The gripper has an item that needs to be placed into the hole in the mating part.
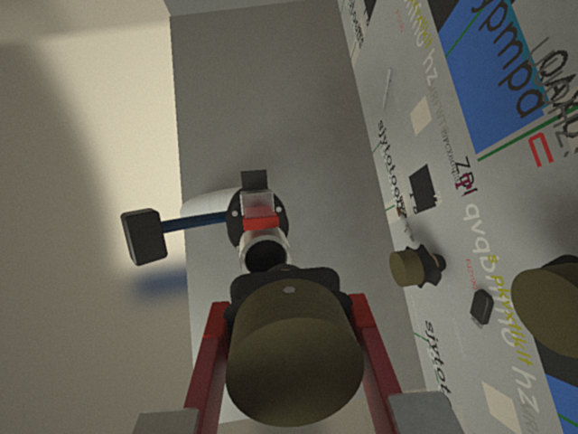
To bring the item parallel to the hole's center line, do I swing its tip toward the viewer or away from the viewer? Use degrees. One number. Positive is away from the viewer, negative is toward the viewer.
-3
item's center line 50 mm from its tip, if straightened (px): (304, 351)
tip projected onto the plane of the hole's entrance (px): (278, 257)
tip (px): (284, 279)
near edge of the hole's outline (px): (261, 241)
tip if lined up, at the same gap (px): (270, 281)
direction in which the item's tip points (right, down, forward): [-0.09, -0.28, 0.96]
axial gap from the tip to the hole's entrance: 26 mm
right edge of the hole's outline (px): (285, 254)

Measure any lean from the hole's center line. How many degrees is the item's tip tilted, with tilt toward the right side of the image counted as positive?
5°

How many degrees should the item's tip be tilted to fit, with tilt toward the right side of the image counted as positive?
-5°
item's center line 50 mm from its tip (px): (292, 348)
